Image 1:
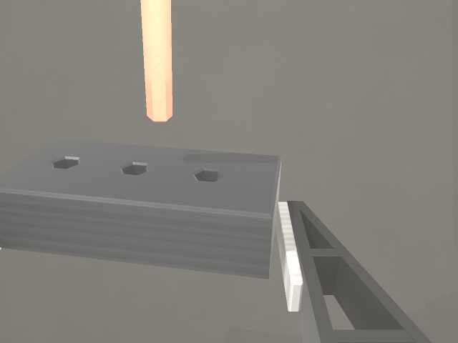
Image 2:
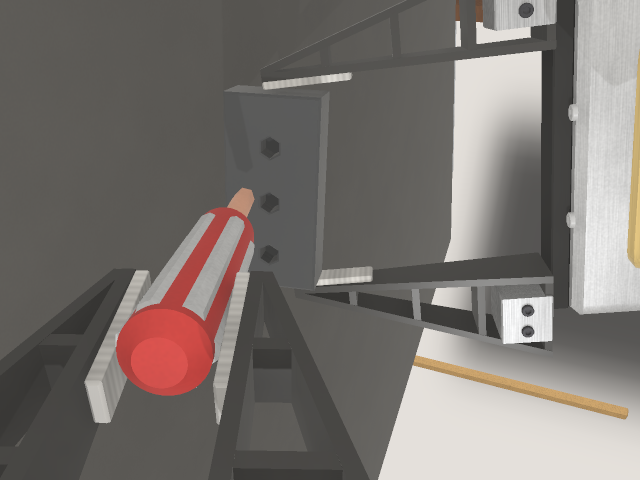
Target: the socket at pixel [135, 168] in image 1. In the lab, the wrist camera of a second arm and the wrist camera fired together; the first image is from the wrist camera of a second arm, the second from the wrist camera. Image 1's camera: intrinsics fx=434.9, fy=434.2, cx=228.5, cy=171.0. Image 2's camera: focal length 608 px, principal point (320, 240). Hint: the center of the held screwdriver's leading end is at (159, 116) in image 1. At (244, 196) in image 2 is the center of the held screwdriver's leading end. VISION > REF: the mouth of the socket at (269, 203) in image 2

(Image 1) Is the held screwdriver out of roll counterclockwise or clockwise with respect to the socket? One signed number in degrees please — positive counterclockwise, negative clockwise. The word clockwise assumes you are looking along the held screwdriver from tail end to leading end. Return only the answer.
17

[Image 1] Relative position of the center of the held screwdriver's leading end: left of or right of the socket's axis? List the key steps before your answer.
Leading end at (159, 116), socket at (135, 168)
Gap along the axis ≈ 12.0 mm
Pushed straight in, it lands at (162, 162)
Its miss has a component of 27.7 px right
Scale that way ≈ 4.12 px/mm
Offset = 27.7 / 4.12 = 6.7 mm
Answer: right

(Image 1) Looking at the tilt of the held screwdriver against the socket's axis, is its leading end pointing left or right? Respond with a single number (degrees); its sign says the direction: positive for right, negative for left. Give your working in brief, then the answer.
Leading end at (159, 116)
20 mm back along its center line: (156, 33)
If it were straight, that would be at (154, 29)
The difference has a component of 1.4 px right
At about 4.72 px/mm, that's 1.4 / 4.72 = 0.3 mm
Its tail end leans asin(0.3 / 20) = 1° that way, so its leading end points left
Answer: -1

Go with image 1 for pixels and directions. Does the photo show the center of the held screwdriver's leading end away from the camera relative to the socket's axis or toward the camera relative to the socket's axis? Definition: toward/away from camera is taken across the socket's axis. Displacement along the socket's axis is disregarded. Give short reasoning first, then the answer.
Image 1: leading end at (159, 116), socket at (135, 168)
Image 2: leading end at (244, 196), socket at (269, 203)
Let g be the gap along the axis, d the offset away from image 1's camera, and s the offset to the right in image 1
s ≈ 6.7 mm
In image 1 it looks 11.7 mm out along the axis: 0.91 g + 0.42 d - 0.01 s = 11.7
In image 2 it looks 3.1 mm out along the axis: 0.39 g + 0.77 d - 0.5 s = 3.1
Solving: g = 11.8 mm, d = 2.4 mm
Answer: away

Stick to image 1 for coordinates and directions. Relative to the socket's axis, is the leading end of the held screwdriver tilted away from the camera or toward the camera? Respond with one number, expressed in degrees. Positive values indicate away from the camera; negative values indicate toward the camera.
11

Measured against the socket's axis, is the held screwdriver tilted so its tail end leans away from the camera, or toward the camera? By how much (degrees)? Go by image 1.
toward, 11 degrees

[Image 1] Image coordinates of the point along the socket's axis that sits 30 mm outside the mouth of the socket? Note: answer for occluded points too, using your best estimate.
(123, 41)

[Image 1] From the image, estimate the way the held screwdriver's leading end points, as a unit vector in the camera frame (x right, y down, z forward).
[-0.06, 0.80, 0.59]

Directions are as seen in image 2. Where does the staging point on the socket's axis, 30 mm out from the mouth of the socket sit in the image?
(242, 235)

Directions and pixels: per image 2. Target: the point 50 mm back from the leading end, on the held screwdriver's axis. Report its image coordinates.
(219, 246)

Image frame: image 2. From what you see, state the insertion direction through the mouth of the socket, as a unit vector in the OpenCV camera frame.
[0.17, -0.36, 0.92]

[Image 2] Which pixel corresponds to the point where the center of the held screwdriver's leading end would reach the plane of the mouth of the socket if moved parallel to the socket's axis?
(255, 185)

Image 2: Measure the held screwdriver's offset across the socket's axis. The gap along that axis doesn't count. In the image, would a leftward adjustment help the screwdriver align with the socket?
No

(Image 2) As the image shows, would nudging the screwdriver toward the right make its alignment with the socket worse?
No
